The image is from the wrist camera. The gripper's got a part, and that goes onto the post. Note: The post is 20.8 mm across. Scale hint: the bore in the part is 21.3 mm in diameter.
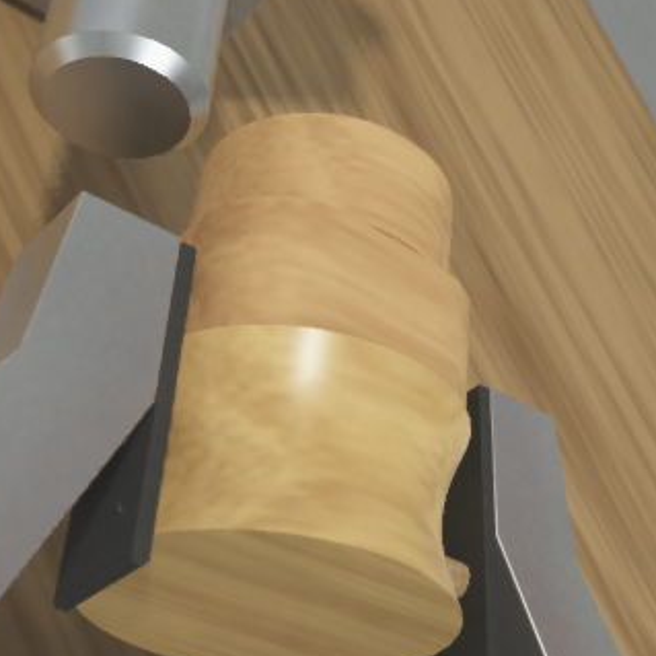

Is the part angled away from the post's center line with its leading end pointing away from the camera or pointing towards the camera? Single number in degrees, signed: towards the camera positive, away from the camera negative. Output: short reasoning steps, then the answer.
Leading end at (327, 198)
30 mm back along its center line: (292, 440)
If it were straight, that would be at (311, 437)
The difference has a component of 5.1 px away from the camera
At about 5.38 px/mm, that's 5.1 / 5.38 = 0.9 mm
Its tail end leans asin(0.9 / 30) = 2° that way, so its leading end points towards the camera
Answer: 2
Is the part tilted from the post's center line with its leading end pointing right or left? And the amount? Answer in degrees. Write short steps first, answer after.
Leading end at (327, 198)
30 mm back along its center line: (292, 440)
If it were straight, that would be at (311, 437)
The difference has a component of 17.7 px left
At about 10.56 px/mm, that's 17.7 / 10.56 = 1.7 mm
Its tail end leans asin(1.7 / 30) = 3° that way, so its leading end points right
Answer: 3° right
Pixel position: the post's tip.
(117, 109)
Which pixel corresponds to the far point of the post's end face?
(115, 157)
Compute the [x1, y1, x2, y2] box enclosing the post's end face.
[42, 56, 190, 158]
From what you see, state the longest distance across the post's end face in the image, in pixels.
151
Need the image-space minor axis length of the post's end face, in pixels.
99
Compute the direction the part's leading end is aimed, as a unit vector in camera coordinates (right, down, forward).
[0.04, -0.79, 0.62]
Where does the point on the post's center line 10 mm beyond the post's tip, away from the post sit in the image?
(103, 173)
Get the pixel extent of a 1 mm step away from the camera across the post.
6.0
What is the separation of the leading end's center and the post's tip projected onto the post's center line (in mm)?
13.3
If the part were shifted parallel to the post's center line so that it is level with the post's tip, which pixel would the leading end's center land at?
(333, 112)
